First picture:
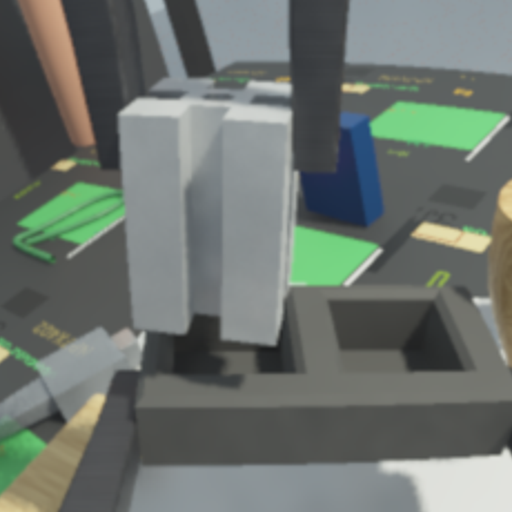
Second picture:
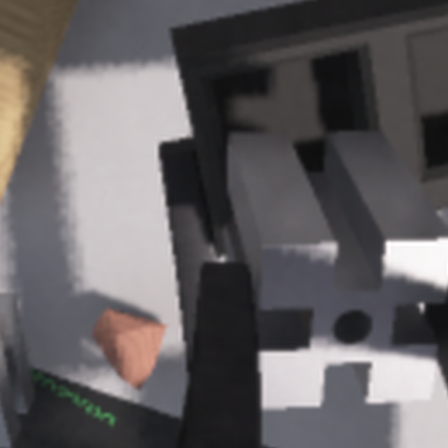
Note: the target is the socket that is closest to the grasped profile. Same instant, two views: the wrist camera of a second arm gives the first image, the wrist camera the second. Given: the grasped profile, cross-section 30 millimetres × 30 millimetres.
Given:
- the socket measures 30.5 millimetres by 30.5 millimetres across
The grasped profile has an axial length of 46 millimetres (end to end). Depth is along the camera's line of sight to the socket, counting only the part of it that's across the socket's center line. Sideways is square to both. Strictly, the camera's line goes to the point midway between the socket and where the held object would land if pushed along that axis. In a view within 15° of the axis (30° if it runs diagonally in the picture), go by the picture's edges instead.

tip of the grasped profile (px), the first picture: [217, 299]
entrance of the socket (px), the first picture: [229, 328]
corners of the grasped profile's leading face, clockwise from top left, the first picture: [170, 261], [291, 273], [275, 345], [133, 328]
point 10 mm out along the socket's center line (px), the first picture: [230, 294]
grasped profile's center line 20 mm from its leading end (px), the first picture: [217, 218]
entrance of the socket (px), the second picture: [298, 135]
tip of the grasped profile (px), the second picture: [302, 203]
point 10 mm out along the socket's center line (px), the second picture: [307, 156]
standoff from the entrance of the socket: 14 mm
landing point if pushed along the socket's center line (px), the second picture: [289, 171]
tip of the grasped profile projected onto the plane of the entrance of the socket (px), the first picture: [217, 348]

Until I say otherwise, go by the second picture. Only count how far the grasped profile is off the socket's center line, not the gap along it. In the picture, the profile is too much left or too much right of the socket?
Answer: Too much left

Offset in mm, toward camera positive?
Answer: -7 mm

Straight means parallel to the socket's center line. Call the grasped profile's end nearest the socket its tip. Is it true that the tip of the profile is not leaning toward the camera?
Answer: Yes

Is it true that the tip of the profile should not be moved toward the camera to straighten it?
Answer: No

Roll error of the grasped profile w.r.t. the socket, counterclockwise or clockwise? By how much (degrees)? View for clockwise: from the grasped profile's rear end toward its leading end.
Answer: 12° clockwise

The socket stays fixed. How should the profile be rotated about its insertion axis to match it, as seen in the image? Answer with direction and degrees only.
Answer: counterclockwise 12 degrees

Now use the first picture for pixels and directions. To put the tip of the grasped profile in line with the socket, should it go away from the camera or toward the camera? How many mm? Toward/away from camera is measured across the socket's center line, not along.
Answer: 8 mm away
